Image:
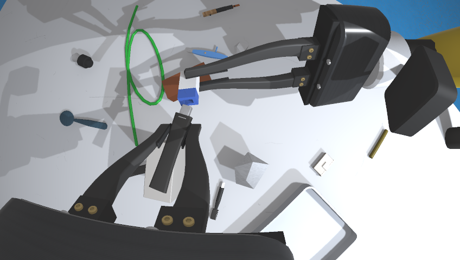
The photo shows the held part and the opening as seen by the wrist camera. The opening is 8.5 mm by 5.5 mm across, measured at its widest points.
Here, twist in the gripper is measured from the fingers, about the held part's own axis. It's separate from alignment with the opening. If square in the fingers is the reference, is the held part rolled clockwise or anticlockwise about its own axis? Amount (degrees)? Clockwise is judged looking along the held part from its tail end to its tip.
Unclear from this view: probably between 13° clockwise and 30° anticlockwise. I'd look again from closer, or from another side.
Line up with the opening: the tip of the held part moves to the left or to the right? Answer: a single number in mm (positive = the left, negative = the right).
0.0
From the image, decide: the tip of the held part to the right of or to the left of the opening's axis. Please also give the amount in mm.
0.0 mm
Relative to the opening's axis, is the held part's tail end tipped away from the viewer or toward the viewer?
away
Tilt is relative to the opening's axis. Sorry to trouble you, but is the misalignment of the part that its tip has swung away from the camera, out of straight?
No
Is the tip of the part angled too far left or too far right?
Too far right
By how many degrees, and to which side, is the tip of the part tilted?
17° to the right
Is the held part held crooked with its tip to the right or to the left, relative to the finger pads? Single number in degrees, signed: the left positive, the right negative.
-18
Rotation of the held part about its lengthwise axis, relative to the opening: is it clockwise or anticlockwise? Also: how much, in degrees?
Unclear from this view: probably between 44° clockwise and 1° clockwise. A closer look or another angle would help.
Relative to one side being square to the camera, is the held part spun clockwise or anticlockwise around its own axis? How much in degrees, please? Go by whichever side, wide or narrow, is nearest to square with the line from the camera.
Hard to tell from this view: probably between 16° clockwise and 27° anticlockwise. A closer look or another angle would help.
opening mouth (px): (188, 101)
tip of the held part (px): (187, 106)
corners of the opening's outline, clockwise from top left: (182, 100), (192, 99), (193, 102), (183, 103)
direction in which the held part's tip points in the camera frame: [0.31, -0.93, 0.22]
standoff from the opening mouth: 4.6 mm
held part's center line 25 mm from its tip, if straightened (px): (185, 134)
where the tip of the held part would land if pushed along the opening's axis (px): (188, 101)
